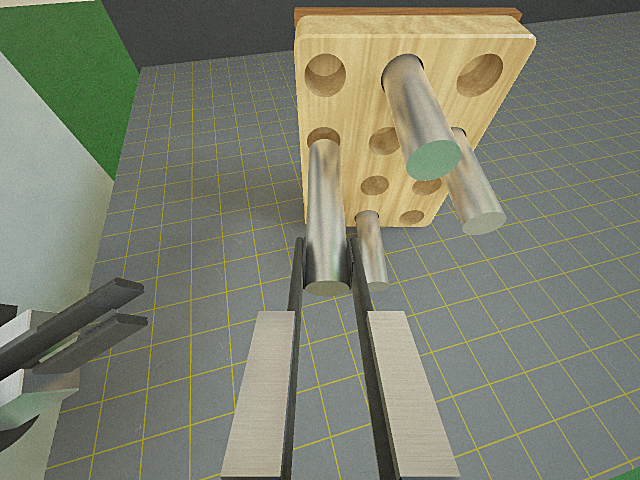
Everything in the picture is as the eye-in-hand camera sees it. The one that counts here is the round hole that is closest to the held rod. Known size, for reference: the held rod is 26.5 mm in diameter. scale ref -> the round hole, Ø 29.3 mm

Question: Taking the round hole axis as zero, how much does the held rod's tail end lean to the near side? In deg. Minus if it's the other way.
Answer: -2
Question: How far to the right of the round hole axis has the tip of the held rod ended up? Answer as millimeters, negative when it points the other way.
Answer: +0.4
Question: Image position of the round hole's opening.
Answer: (323, 141)
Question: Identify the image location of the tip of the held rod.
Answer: (324, 152)
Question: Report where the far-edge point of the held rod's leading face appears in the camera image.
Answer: (324, 163)
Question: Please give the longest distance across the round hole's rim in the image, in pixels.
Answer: 34 px
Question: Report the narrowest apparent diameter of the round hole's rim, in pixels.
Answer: 28 px
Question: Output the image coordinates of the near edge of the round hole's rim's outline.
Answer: (323, 126)
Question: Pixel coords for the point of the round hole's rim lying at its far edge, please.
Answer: (323, 155)
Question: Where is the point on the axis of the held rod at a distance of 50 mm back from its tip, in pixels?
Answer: (325, 197)
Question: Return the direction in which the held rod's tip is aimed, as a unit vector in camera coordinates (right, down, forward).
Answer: [0.00, -0.84, 0.54]
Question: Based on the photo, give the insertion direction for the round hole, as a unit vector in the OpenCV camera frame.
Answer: [0.00, -0.82, 0.57]
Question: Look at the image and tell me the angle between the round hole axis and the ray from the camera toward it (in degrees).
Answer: 37 deg
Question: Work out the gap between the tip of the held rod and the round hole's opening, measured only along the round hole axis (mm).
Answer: 12.3 mm
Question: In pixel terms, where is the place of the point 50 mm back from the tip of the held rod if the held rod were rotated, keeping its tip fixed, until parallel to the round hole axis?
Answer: (325, 196)
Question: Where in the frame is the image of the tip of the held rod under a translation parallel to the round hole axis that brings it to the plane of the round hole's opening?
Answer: (324, 142)
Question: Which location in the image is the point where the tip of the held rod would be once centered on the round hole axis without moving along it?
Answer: (323, 151)
